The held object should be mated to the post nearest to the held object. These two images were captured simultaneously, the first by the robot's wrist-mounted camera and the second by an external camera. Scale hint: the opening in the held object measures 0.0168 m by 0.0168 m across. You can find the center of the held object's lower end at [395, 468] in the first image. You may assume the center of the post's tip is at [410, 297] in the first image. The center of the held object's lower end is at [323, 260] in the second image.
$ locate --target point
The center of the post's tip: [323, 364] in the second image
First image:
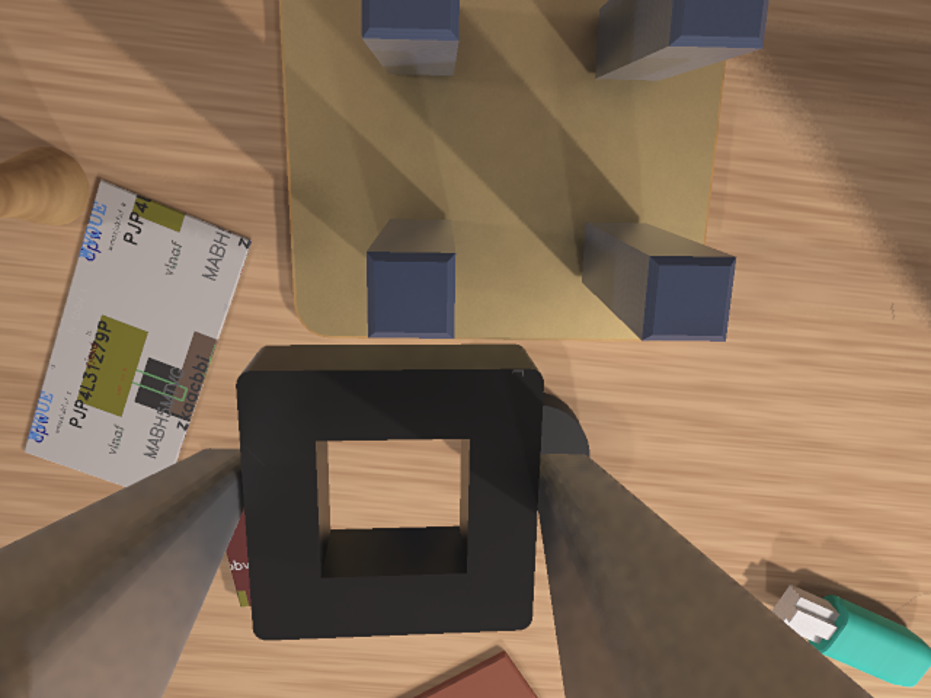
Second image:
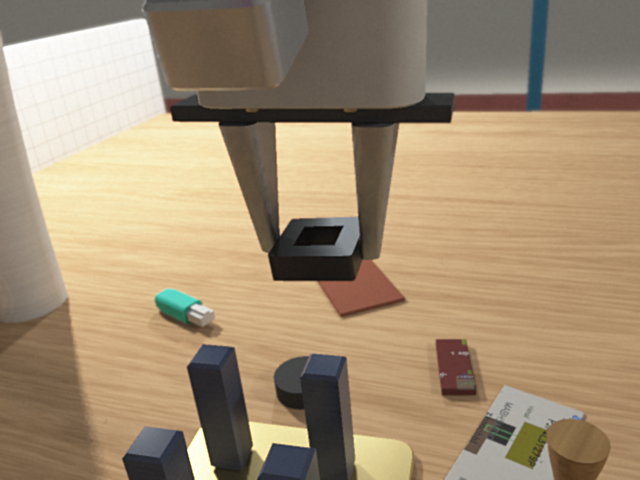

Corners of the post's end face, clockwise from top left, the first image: [373, 261], [447, 262], [446, 333], [375, 332]
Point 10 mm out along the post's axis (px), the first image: [408, 310]
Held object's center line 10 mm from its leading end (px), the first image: [394, 505]
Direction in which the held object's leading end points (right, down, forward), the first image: [-0.09, -0.26, 0.96]
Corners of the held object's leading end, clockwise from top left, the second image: [295, 241], [370, 240], [354, 281], [271, 281]
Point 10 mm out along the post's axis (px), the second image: [321, 344]
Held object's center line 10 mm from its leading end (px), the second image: [319, 238]
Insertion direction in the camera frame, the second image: [0.09, 0.89, 0.44]
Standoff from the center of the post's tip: 42 mm
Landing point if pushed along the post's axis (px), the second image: [331, 344]
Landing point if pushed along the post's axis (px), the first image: [409, 369]
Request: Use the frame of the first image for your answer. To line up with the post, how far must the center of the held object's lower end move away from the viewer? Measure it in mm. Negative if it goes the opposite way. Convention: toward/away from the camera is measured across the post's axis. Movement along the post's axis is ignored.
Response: -13
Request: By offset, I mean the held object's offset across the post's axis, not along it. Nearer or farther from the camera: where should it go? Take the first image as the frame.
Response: nearer
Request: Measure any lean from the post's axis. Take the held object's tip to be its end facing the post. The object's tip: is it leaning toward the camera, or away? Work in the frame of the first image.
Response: away
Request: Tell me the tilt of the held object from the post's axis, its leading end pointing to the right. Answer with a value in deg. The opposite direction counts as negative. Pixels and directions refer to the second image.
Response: 3
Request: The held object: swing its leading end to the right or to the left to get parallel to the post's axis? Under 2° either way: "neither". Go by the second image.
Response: Left
